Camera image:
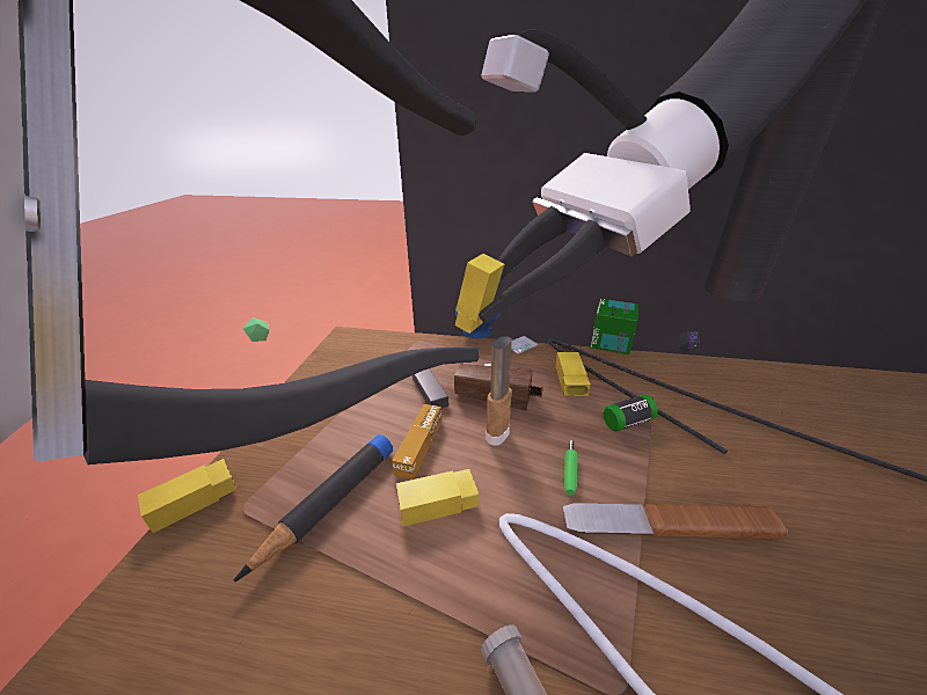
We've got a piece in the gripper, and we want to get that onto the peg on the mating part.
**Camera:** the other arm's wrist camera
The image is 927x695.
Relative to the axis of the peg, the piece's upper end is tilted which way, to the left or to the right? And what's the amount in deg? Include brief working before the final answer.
Leading end at (469, 323)
50 mm back along its center line: (485, 266)
If it were straight, that would be at (469, 261)
The difference has a component of 16.0 px to the right
At about 1.42 px/mm, that's 16.0 / 1.42 = 11.3 mm
Its upper end leans asin(11.3 / 50) = 13° that way, so its leading end points to the left
So: Right, 13°
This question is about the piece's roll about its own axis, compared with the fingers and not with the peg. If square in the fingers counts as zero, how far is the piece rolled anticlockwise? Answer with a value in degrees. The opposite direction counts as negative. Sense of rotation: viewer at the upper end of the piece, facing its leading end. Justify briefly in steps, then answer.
Across its leading end, its midline runs from (462, 319) to (477, 327)
Square in the fingers, that would run from (466, 317) to (473, 328)
So it's rolled about 32° anticlockwise
So: 32
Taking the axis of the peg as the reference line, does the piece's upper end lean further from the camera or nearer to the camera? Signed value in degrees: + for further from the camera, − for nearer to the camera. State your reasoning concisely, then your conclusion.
If it were straight, the piece would be seen about 62° from end-on
It's seen about 55° from end-on
Its upper end leans 62 - 55 = 7° nearer to the camera, so its leading end points further from the camera
So: -7
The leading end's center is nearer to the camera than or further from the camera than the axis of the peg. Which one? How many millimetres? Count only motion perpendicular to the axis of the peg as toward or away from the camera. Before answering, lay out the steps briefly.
Leading end at (469, 323), peg at (502, 342)
Gap along the axis ≈ 2.3 mm
Pushed straight on, it lands at (469, 325)
Its miss has a component of 16.0 px further from the camera
Scale that way ≈ 0.67 px/mm
Offset = 16.0 / 0.67 = 23.9 mm
So: Further, 23.9 mm
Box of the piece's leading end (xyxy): [454, 313, 484, 333]
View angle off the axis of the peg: 59°
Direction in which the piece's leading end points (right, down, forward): [-0.21, 0.75, 0.63]
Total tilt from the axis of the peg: 15°
